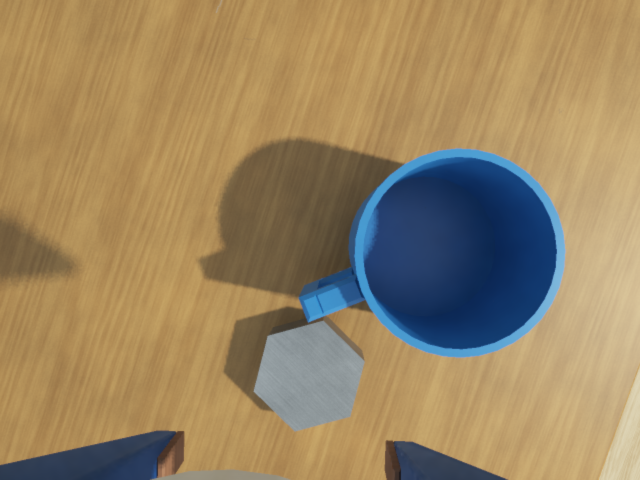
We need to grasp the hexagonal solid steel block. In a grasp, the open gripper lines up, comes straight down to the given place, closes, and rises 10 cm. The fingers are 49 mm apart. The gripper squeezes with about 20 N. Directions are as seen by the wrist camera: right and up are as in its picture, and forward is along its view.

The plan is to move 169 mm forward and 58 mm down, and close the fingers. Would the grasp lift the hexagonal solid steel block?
No.

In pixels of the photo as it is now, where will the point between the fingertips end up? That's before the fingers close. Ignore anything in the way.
(305, 428)

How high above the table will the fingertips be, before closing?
7 mm

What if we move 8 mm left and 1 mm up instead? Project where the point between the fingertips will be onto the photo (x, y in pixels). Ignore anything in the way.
(252, 448)

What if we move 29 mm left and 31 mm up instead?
(166, 324)
